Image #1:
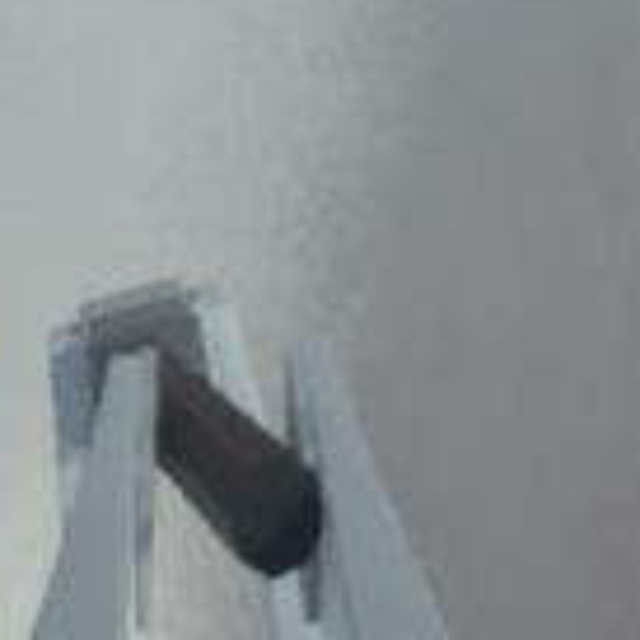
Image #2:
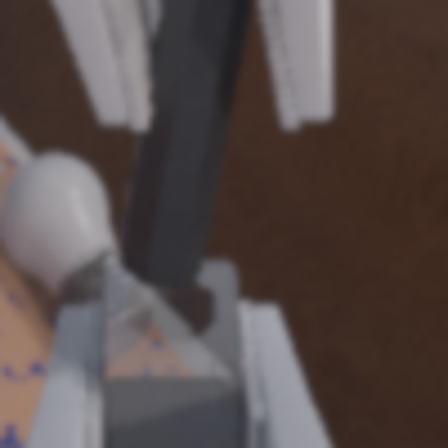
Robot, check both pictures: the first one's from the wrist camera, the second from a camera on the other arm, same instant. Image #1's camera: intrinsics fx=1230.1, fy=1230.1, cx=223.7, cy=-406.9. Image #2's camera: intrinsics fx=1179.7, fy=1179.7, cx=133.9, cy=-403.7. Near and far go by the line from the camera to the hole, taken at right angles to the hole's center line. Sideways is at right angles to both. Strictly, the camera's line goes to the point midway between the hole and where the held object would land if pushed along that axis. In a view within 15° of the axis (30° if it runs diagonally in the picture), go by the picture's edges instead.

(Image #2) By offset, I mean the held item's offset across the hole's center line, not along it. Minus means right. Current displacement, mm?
1.7 mm

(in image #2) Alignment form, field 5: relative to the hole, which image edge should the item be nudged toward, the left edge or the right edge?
Right edge

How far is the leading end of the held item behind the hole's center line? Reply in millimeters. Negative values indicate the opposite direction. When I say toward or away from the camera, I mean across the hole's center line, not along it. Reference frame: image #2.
3.2

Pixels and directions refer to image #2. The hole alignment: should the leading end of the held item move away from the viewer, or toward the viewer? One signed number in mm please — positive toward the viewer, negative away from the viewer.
3.2

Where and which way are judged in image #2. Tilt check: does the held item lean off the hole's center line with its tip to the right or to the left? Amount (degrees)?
Left, 9 deg

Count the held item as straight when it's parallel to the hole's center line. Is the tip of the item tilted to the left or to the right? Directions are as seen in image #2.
The tip is tilted to the left.
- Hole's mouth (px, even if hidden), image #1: (154, 391)
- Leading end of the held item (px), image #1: (142, 381)
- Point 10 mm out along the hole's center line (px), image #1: (162, 414)
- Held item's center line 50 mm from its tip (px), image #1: (260, 498)
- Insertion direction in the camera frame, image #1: [-0.17, 0.28, 0.94]
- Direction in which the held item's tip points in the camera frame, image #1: [-0.33, 0.31, 0.89]
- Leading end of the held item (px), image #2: (158, 258)
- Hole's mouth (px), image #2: (171, 306)
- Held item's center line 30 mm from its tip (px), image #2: (197, 49)
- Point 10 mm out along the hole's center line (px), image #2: (171, 236)
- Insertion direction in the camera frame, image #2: [0.00, 0.99, 0.14]
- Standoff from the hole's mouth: 4.4 mm
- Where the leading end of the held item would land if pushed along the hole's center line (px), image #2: (158, 289)
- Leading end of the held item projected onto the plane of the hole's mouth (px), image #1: (139, 371)
